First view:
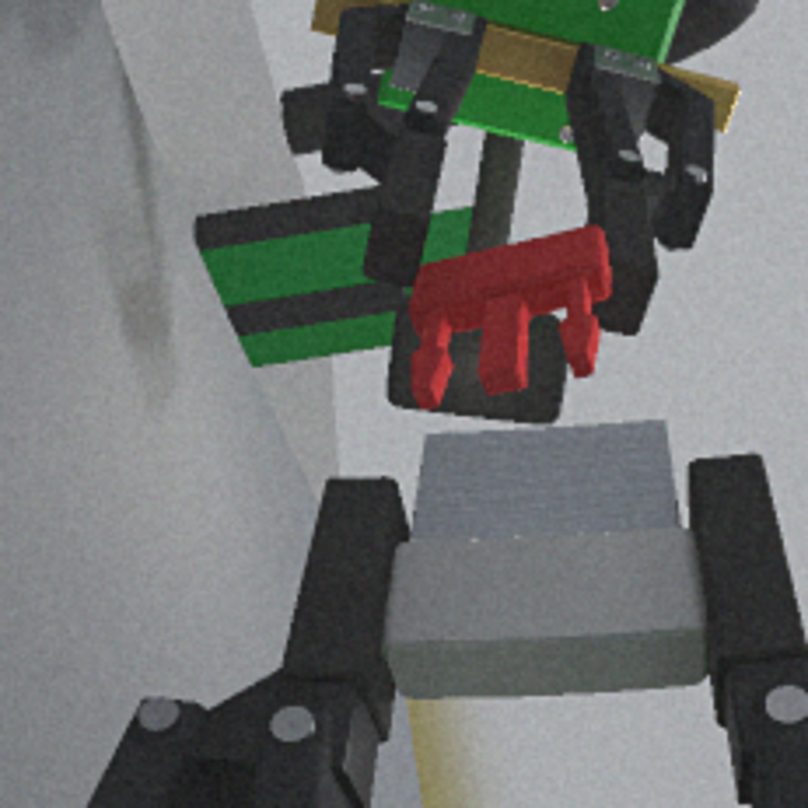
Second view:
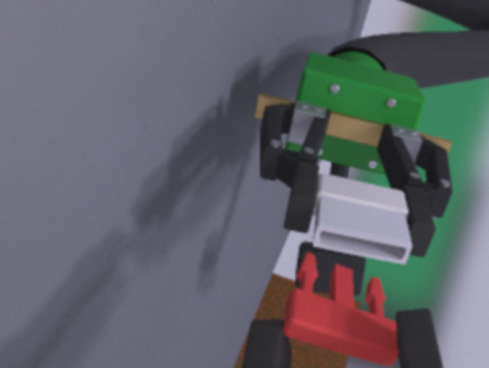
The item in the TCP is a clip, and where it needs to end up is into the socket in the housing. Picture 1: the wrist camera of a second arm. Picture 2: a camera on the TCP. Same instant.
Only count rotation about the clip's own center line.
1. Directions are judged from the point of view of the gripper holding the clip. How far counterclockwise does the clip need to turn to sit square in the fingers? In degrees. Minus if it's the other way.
30
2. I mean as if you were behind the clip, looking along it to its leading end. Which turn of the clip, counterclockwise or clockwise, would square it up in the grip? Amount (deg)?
30° counterclockwise
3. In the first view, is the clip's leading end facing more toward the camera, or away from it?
Toward
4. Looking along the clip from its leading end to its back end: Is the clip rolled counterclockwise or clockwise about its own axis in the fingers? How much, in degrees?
30° counterclockwise
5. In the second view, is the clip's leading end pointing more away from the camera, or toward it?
Away
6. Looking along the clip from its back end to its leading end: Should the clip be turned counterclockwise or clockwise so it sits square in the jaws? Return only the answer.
Counterclockwise
